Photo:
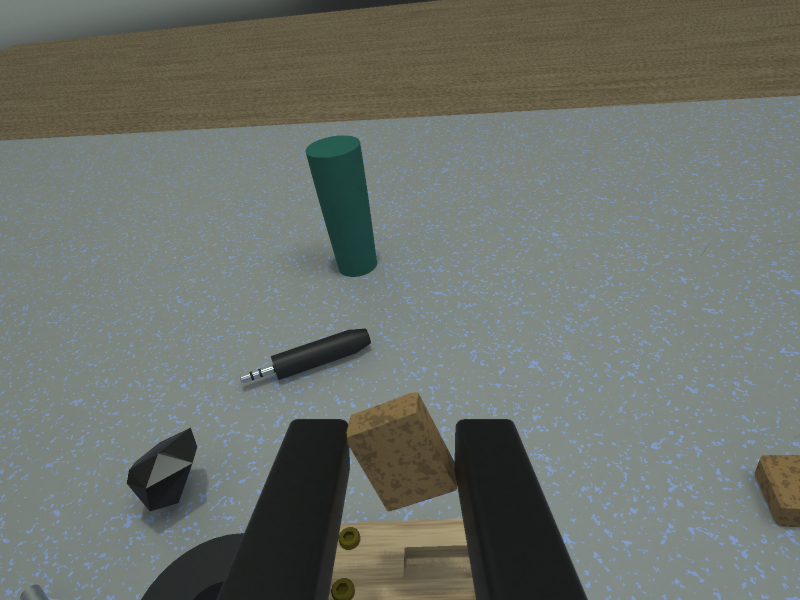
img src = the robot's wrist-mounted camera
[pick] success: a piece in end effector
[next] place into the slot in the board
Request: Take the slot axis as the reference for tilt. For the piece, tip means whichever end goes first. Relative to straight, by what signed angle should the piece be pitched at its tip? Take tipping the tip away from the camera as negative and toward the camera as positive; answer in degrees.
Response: -18°

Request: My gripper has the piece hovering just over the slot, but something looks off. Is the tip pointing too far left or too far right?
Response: Too far right.

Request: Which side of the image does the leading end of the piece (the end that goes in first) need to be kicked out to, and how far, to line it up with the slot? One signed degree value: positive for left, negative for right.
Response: 16°

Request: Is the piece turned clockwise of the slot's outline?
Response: No.

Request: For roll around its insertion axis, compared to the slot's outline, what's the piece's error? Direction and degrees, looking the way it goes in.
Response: Counterclockwise 2°
